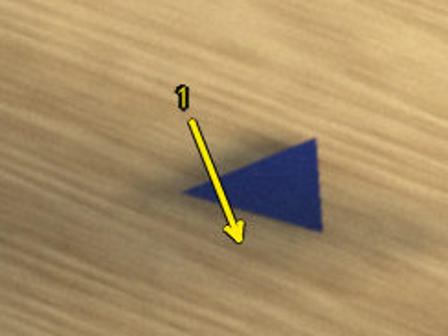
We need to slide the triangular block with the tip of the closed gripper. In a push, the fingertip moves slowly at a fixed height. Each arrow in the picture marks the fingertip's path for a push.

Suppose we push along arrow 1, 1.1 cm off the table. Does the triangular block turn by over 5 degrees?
Yes.

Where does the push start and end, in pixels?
From [191, 121] to [239, 239]
